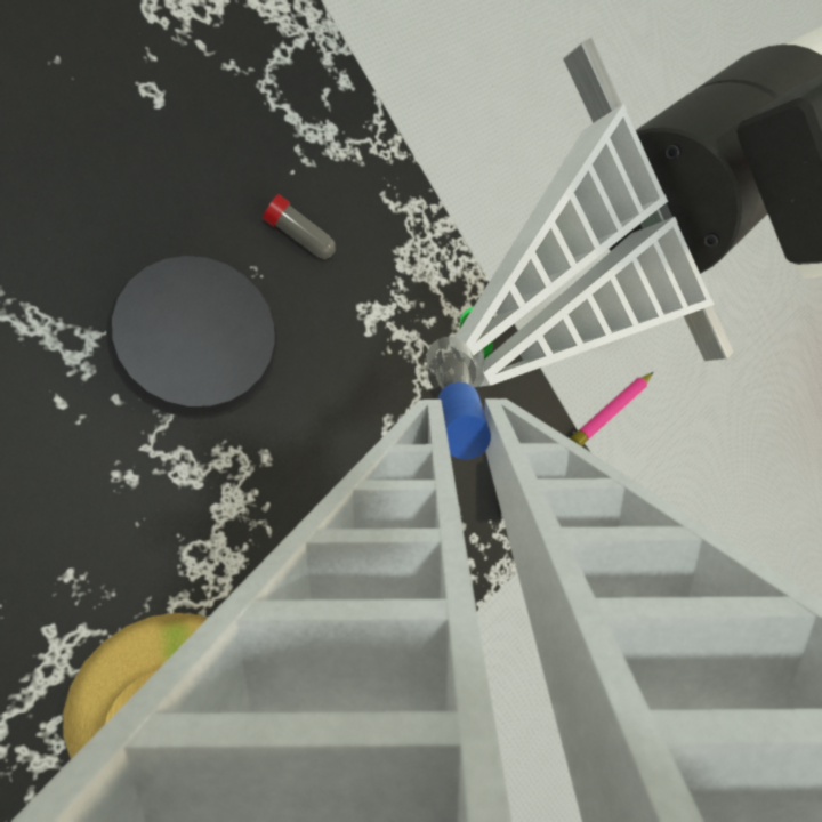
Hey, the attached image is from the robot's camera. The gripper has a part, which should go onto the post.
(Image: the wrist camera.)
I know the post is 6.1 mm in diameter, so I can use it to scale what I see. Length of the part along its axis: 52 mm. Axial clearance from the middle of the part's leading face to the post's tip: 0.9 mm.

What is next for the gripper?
Swing the part's rear end 7 degrees left, pivoting on its leading end. Move the part 7 mm right and 5 mm to the far side. Then guide it straight on.
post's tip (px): (473, 377)
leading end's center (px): (448, 357)
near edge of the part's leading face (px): (451, 336)
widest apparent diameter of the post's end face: 22 px
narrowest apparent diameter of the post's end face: 21 px
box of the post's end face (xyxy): [462, 366, 484, 387]
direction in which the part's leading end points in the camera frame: [0.00, -0.38, 0.93]
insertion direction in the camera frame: [0.12, -0.36, 0.92]
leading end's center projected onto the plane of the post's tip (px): (448, 356)
